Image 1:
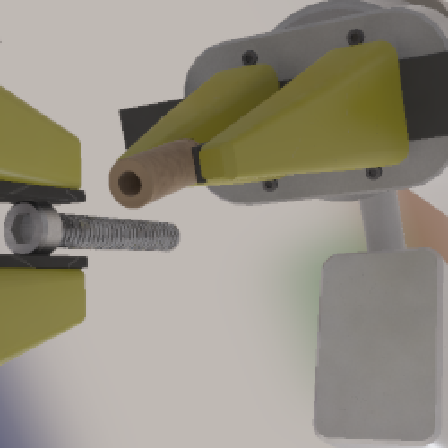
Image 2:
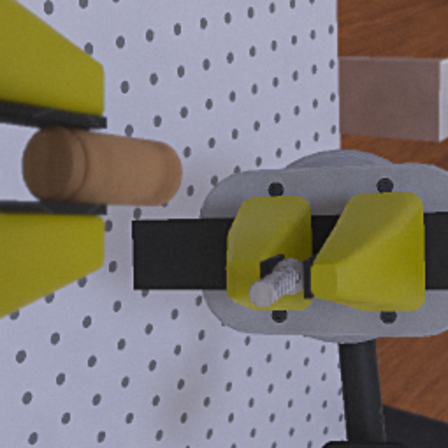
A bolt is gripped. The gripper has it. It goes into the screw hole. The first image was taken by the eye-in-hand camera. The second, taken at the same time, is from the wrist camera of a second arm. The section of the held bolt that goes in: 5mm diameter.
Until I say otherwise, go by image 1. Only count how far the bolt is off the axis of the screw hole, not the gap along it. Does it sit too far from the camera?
No.

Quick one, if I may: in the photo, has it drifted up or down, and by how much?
Down, 11.8 mm

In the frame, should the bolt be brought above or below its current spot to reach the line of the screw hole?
Above

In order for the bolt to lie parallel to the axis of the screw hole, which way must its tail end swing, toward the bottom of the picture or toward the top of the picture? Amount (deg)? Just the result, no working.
Down, 15.5 degrees

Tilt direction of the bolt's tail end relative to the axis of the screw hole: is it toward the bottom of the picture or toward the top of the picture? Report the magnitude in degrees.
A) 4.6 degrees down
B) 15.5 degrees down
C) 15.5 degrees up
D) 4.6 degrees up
C
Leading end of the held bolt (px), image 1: x=168, y=237
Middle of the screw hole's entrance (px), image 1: x=129, y=183
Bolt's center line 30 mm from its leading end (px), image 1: x=60, y=230
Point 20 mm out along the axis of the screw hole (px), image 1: x=77, y=204
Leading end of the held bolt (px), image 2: x=261, y=294
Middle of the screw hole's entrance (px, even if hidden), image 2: x=155, y=173
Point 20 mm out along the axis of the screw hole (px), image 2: x=214, y=179
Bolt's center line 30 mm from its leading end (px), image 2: x=286, y=279
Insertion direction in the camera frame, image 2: [-0.56, 0.00, -0.83]
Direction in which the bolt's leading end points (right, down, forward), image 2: [-0.31, 0.03, -0.95]
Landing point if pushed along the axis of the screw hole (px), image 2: x=190, y=304
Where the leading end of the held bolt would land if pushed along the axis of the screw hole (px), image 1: x=228, y=204
